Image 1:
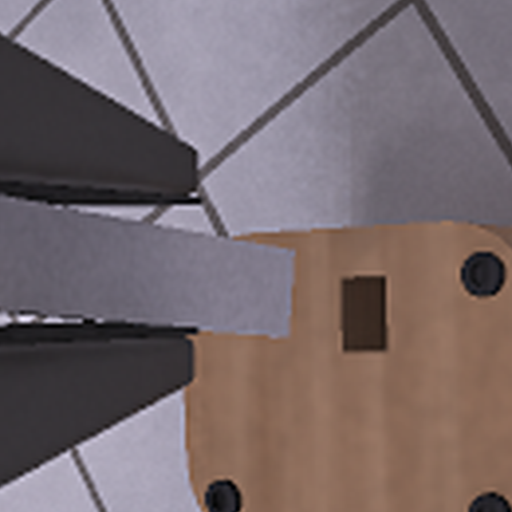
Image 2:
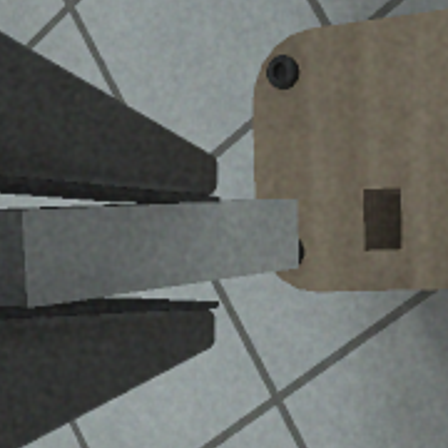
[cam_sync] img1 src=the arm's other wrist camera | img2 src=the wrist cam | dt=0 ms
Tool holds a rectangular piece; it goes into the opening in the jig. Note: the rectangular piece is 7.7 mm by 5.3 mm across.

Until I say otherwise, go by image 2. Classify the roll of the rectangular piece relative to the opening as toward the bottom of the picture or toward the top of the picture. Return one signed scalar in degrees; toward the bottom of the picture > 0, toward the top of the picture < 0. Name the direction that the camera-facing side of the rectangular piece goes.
+3

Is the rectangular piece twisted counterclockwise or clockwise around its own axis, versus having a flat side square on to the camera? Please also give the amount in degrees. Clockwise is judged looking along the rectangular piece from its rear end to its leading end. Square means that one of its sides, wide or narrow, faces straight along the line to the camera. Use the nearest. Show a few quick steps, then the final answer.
Across its leading end, its midline runs from x=276, y=198 to x=279, y=267
Square to the camera, that would run from x=274, y=198 to x=281, y=267
So it's rolled about 5° clockwise
Answer: 5 degrees clockwise

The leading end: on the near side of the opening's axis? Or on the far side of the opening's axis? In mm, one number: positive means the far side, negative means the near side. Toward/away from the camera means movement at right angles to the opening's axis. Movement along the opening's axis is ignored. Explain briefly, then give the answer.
Image 2: leading end at x=278, y=233, opening at x=382, y=219
Image 1: leading end at x=267, y=292, opening at x=363, y=314
Let g be the gap along the axis, d the offset away from image 2's camera, and s the offset downward in image 2
s ≈ 2.5 mm
In image 2 it looks 11.5 mm out along the axis: 0.49 g + 0.87 d - 0.02 s = 11.5
In image 1 it looks 8.6 mm out along the axis: 0.52 g - 0.85 d - 0.1 s = 8.6
Solving: g = 20.2 mm, d = 1.9 mm
Answer: +1.9

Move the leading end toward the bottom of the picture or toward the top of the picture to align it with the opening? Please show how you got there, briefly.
Leading end at x=278, y=233, opening at x=382, y=219
Gap along the axis ≈ 20.2 mm
Pushed straight in, it lands at x=368, y=237
Its miss has a component of 19.5 px toward the bottom of the picture
Scale that way ≈ 7.74 px/mm
Offset = 19.5 / 7.74 = 2.5 mm
Answer: Up

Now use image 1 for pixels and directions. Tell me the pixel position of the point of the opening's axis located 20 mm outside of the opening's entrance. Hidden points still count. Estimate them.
x=250, y=318

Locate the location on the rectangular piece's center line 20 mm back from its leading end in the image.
x=121, y=272

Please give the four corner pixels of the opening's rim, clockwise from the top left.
x=340, y=277, x=385, y=275, x=387, y=352, x=342, y=352

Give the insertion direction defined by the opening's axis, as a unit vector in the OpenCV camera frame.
[0.40, -0.02, 0.92]

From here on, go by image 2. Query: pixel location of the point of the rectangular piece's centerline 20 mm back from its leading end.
x=155, y=244

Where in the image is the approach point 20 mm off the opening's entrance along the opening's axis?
x=294, y=211

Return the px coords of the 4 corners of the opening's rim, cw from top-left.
x=363, y=189, x=400, y=187, x=402, y=249, x=364, y=250

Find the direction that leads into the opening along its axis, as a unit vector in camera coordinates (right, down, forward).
[0.40, -0.02, 0.92]

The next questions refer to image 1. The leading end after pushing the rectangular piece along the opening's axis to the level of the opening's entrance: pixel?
x=380, y=291
